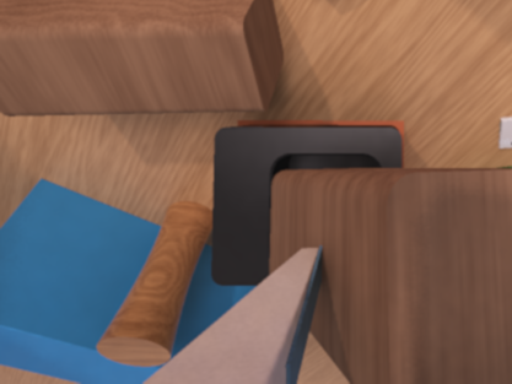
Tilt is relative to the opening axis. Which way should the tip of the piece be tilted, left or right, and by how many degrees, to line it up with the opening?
Right, 24 degrees
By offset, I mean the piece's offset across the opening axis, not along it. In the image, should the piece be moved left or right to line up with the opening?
Left
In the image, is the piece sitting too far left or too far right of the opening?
Right
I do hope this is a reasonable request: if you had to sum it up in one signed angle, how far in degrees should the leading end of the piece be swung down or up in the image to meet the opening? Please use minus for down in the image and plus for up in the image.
+7°
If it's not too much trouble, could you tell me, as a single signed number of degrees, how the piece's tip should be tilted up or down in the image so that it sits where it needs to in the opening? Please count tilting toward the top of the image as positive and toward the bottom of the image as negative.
+7°
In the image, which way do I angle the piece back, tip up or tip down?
Tip up
